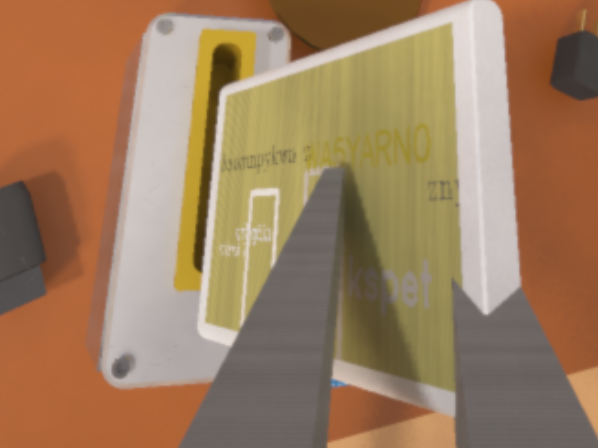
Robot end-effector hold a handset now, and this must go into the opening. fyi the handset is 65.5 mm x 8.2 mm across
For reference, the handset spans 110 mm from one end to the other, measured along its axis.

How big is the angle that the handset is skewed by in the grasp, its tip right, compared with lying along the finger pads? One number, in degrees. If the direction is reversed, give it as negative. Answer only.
-36
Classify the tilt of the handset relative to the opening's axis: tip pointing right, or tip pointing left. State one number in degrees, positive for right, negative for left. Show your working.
Tip at [222, 202]
50 mm back along its center line: [312, 198]
If it were straight, that would be at [244, 198]
The difference has a component of 69.8 px right
At about 4.45 px/mm, that's 69.8 / 4.45 = 15.7 mm
Its back end leans asin(15.7 / 50) = 18° that way, so its tip points left
Answer: -18
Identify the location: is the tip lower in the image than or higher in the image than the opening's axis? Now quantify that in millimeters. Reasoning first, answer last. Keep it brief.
Tip at [222, 202], opening at [218, 150]
Gap along the axis ≈ 12.1 mm
Pushed straight in, it lands at [218, 203]
Its miss has a component of 52.7 px down in the image
Scale that way ≈ 3.56 px/mm
Offset = 52.7 / 3.56 = 14.8 mm
Answer: lower, 14.8 mm
